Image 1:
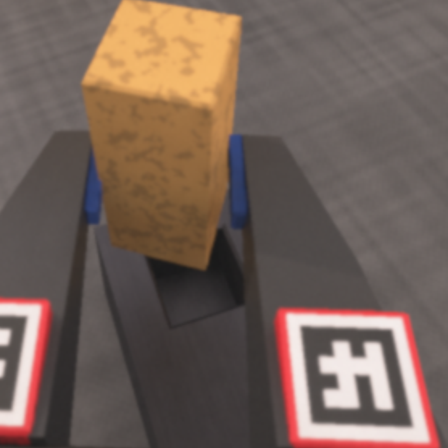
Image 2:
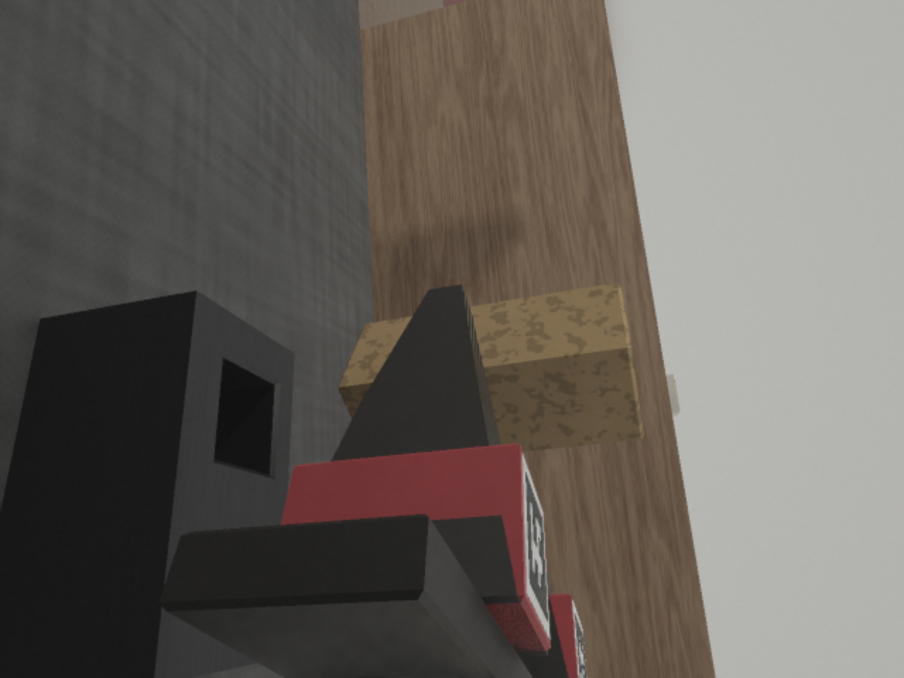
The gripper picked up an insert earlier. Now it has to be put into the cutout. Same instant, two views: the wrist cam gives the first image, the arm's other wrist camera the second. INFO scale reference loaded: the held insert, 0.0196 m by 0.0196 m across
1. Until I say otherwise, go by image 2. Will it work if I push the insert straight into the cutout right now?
No. Roll the insert 34 degrees counterclockwise, as seen from its back end. Move the insert 2 mm down in the image and 7 mm away from the camera. Then slide it straight in.
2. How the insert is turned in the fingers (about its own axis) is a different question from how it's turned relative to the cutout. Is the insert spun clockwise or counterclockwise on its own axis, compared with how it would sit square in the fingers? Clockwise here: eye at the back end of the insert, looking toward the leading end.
Clockwise
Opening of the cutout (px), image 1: (198, 272)
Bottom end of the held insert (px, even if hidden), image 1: (170, 218)
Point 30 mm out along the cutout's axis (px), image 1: (203, 207)
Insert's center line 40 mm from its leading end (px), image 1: (166, 90)
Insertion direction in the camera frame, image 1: [0.03, 0.64, 0.76]
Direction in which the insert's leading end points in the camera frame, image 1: [0.05, 0.64, 0.77]
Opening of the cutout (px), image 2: (250, 417)
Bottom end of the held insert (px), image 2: (367, 394)
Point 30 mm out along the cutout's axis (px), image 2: (380, 401)
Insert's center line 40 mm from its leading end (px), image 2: (575, 366)
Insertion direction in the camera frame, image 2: [-0.96, 0.14, 0.23]
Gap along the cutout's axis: 30 mm
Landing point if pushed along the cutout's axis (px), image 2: (230, 411)
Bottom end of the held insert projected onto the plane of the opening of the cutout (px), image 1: (170, 282)
